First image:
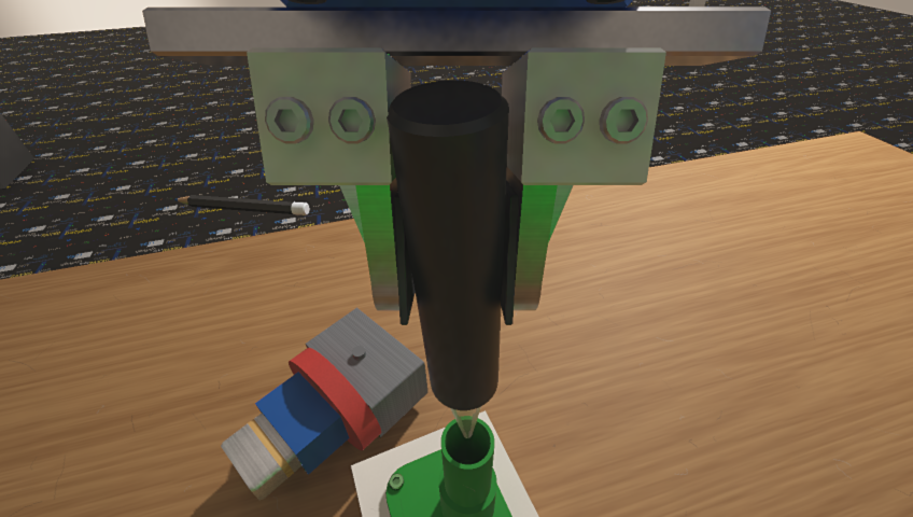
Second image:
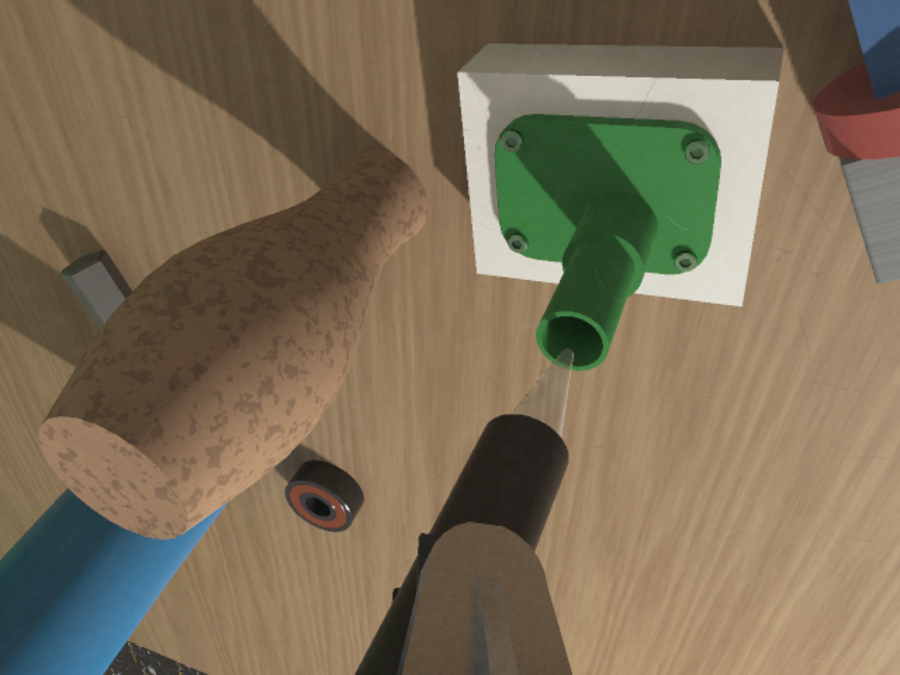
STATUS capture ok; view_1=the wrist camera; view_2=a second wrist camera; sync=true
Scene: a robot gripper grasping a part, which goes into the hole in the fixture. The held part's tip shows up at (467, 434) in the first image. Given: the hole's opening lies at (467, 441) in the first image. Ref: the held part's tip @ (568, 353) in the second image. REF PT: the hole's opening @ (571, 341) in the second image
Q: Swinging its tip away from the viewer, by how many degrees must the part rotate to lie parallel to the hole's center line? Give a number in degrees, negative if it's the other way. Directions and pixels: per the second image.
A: -2
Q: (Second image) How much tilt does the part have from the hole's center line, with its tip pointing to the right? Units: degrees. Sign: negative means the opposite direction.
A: 1
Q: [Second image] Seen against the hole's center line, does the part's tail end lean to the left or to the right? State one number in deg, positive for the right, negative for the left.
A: -1
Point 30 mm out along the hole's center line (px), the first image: (467, 384)
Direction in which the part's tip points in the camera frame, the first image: [0.05, 0.73, 0.68]
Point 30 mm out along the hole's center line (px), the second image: (531, 439)
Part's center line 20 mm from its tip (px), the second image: (540, 414)
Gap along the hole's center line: 4 mm
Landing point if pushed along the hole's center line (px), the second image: (572, 342)
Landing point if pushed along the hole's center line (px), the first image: (467, 440)
